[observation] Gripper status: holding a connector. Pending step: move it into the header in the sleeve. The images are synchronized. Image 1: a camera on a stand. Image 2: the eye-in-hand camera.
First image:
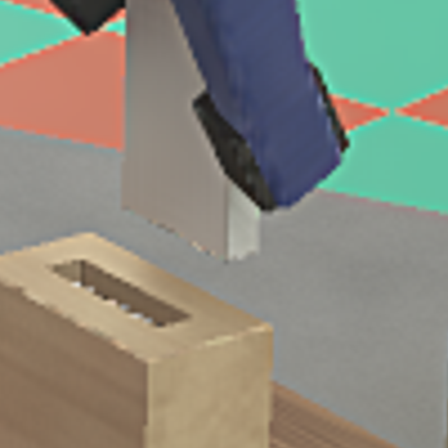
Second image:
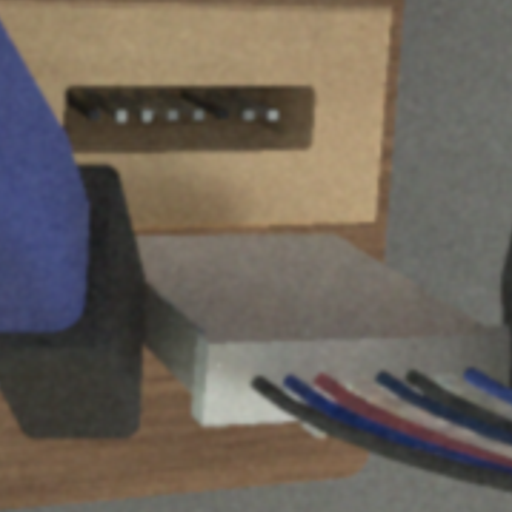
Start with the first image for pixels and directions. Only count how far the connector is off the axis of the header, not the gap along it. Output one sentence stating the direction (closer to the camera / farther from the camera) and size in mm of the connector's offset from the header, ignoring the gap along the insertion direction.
The connector is 6.8 mm farther from the camera.
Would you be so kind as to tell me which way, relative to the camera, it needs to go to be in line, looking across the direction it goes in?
Toward the camera
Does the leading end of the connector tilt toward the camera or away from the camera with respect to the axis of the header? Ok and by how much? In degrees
0 degrees
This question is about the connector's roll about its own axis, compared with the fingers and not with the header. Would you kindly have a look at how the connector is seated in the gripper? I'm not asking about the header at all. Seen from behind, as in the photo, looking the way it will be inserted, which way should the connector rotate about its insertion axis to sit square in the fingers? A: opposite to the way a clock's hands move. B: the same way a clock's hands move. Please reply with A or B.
A
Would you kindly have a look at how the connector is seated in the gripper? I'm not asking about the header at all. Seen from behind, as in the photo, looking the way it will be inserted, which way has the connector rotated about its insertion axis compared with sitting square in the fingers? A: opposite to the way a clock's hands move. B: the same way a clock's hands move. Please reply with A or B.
B
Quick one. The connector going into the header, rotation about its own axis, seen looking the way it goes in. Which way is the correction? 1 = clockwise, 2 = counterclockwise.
2
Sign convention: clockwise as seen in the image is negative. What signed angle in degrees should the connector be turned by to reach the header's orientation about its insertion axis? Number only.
2
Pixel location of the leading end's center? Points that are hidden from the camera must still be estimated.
(187, 230)
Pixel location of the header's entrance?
(118, 292)
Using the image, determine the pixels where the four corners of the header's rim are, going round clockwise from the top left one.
(45, 267), (81, 258), (194, 317), (157, 328)
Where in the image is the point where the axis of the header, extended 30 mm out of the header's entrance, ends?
(126, 31)
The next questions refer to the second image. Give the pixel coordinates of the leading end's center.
(216, 264)
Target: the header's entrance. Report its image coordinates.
(192, 119)
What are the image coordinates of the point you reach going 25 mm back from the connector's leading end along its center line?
(354, 368)
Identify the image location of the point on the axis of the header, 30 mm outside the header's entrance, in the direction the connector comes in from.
(355, 212)
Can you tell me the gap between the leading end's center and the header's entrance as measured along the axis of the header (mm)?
4.9 mm
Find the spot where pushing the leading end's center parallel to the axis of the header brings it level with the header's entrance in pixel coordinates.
(194, 247)
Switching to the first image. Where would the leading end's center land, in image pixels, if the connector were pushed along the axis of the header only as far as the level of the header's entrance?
(186, 271)
